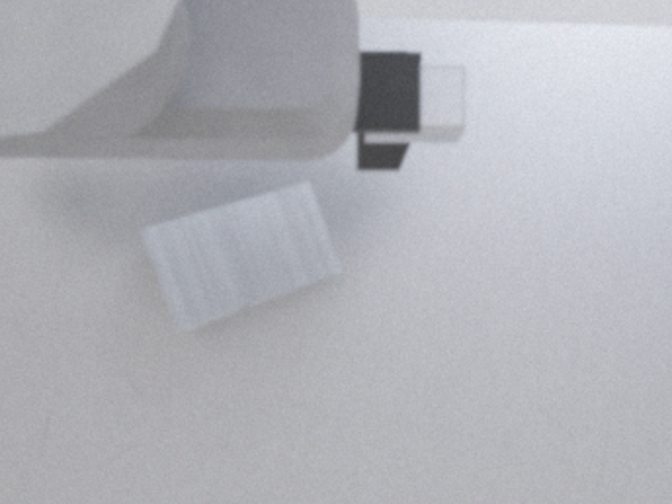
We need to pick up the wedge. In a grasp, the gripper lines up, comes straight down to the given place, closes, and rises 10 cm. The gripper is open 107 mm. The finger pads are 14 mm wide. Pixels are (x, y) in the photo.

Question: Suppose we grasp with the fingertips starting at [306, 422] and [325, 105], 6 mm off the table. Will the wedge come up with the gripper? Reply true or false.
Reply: false
